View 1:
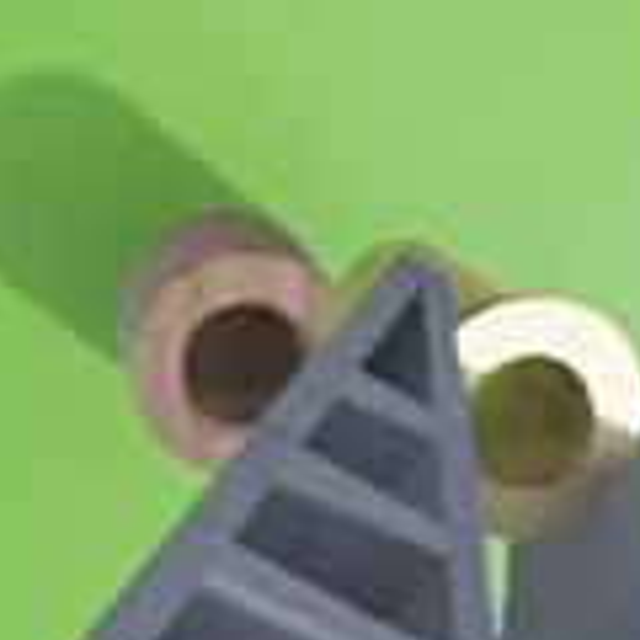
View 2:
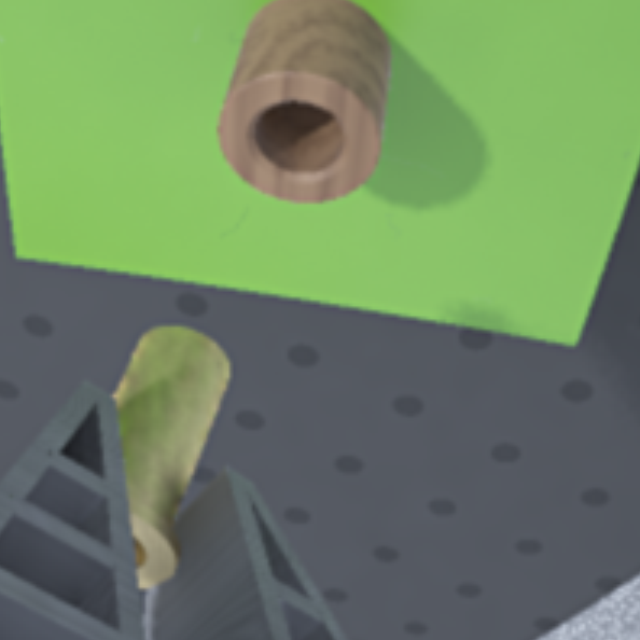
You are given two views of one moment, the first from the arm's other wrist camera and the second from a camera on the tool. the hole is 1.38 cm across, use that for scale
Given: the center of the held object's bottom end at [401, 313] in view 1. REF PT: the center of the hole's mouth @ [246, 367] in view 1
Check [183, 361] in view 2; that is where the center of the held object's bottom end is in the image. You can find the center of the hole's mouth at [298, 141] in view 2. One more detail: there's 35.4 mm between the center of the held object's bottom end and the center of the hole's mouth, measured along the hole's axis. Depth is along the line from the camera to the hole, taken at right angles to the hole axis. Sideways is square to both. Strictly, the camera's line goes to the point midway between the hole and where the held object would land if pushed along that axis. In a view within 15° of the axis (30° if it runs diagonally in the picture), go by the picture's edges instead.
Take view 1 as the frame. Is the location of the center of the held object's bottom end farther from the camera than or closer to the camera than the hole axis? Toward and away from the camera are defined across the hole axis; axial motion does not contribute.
closer

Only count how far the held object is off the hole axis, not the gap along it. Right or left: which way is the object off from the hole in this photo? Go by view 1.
It's off to the right.

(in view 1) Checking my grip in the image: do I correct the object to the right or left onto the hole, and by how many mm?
Left, 15.2 mm

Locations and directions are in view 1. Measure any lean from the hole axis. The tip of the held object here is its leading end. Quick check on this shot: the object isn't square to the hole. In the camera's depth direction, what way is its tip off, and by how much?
Toward the camera, 3°

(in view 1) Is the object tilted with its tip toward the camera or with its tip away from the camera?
It's tilted 3° with its tip toward the camera.

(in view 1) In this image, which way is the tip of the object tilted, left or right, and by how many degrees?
Left, 4 degrees

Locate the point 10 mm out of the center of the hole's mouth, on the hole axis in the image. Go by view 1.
[258, 393]

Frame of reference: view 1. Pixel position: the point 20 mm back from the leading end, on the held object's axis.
[474, 376]

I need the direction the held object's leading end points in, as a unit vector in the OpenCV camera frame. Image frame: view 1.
[-0.32, -0.27, 0.91]

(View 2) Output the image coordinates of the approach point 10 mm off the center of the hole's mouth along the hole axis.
[289, 182]

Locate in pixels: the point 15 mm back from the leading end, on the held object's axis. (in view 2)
[150, 441]

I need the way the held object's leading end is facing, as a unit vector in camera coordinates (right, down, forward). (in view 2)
[0.32, -0.75, 0.58]

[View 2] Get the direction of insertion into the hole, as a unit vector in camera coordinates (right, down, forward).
[0.23, -0.78, 0.59]

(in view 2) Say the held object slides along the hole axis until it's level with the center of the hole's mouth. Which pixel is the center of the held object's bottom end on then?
[228, 199]

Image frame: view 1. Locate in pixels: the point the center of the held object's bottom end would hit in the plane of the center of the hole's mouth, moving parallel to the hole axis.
[337, 235]
